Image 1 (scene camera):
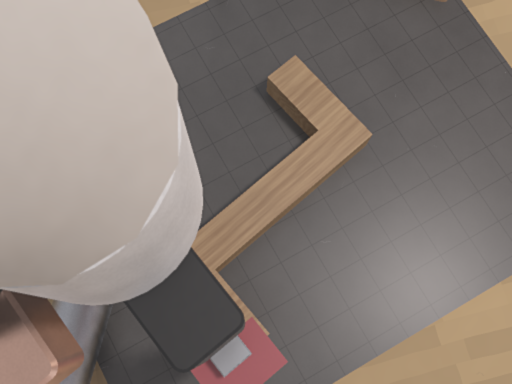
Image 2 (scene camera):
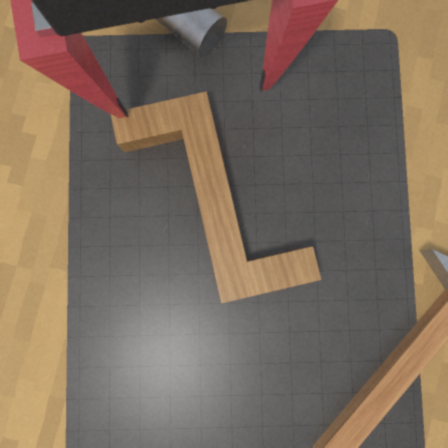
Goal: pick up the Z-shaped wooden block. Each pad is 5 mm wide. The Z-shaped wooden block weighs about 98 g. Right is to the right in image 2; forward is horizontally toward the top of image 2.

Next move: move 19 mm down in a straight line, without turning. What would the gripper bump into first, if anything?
The Z-shaped wooden block
